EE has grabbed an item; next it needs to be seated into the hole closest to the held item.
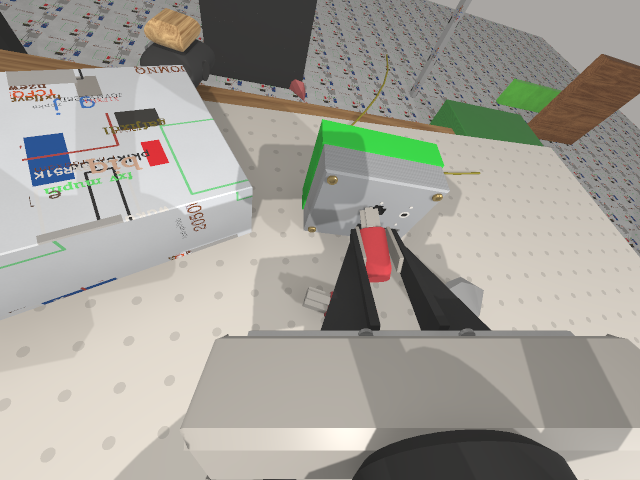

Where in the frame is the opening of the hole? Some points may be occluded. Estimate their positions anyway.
(375, 210)
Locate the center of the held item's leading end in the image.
(368, 212)
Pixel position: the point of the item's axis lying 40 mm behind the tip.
(376, 268)
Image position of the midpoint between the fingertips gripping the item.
(371, 233)
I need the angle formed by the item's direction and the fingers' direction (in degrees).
26.8°
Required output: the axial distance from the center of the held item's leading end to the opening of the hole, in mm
2.2 mm
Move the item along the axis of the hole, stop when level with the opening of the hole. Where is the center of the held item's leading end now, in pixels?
(368, 209)
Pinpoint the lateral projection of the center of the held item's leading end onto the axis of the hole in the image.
(376, 213)
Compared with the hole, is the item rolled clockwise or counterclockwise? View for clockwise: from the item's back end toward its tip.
Counterclockwise
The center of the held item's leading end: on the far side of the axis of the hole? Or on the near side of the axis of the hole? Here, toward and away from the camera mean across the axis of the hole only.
Near side
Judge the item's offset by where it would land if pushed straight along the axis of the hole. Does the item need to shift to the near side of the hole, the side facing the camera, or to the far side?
far
